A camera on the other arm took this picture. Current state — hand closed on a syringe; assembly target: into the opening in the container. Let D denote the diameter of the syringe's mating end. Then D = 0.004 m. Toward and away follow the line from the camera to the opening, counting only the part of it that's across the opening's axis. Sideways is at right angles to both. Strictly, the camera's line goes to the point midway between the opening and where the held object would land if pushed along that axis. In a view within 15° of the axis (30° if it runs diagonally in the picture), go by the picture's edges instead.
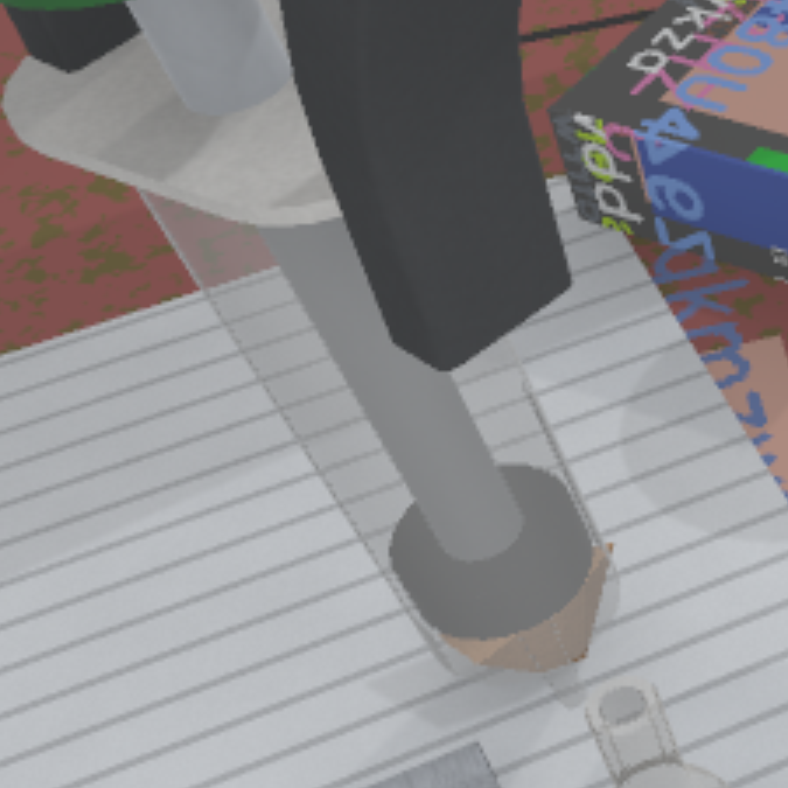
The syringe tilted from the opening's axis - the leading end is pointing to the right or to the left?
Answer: right
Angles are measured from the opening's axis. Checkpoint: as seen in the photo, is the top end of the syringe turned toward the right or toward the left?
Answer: left
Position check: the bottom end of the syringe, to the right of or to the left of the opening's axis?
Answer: left
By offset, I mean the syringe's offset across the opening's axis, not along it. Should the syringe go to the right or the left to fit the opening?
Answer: It should go to the right.
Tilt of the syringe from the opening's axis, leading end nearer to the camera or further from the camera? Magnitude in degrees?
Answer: 2 degrees nearer
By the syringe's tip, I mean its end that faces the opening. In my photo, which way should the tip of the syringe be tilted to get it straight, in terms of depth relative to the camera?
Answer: Away from the camera
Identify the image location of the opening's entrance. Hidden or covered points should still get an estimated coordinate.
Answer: (622, 705)
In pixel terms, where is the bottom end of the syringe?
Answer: (573, 698)
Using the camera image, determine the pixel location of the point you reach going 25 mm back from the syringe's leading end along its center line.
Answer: (494, 552)
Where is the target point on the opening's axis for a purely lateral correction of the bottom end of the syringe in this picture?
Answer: (615, 689)
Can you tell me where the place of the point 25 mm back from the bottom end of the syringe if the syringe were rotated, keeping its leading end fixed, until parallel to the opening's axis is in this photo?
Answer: (510, 552)
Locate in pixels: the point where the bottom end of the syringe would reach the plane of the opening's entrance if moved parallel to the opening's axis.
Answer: (580, 714)
